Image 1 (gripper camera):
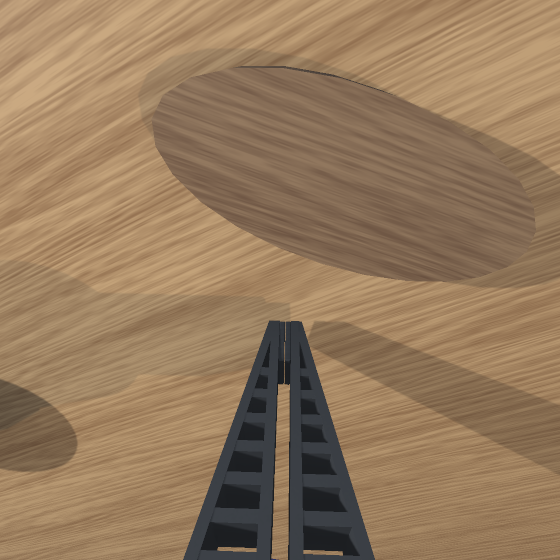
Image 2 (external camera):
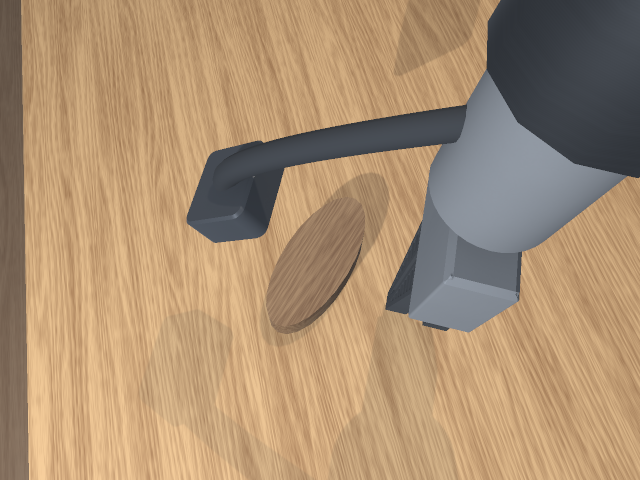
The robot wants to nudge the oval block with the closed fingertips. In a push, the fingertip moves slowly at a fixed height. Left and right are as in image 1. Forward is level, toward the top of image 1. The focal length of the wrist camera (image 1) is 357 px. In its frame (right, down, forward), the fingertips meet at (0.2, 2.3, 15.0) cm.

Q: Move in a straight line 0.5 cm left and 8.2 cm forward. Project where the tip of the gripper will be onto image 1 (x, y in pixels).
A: (269, 123)

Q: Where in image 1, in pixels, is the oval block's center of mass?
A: (350, 180)

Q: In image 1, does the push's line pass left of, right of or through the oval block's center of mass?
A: Left of it

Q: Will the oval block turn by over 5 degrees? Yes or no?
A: Yes

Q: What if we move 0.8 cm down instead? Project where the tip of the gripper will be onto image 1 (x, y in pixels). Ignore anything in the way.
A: (285, 321)

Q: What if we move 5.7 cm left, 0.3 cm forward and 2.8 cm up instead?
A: (120, 375)

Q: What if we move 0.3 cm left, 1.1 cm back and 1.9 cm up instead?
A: (276, 386)

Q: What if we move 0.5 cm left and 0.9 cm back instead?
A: (273, 349)
